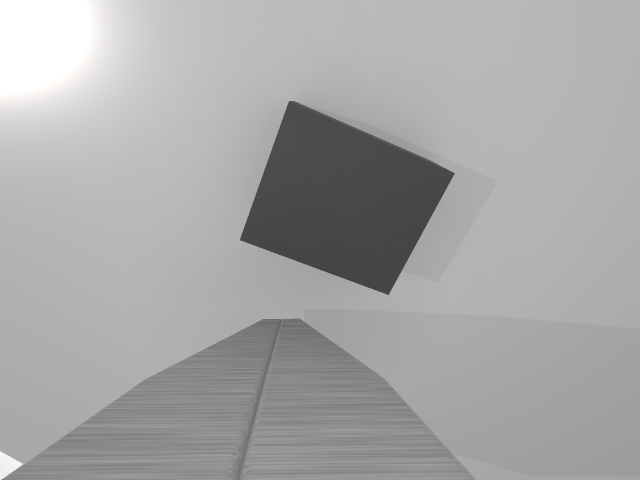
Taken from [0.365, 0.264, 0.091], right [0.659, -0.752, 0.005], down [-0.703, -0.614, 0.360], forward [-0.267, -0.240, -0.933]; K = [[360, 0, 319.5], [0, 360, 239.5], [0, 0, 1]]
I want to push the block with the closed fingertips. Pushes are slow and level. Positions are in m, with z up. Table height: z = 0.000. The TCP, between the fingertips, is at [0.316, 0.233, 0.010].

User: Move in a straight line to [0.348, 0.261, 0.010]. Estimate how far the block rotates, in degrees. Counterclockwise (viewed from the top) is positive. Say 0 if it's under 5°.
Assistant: -42
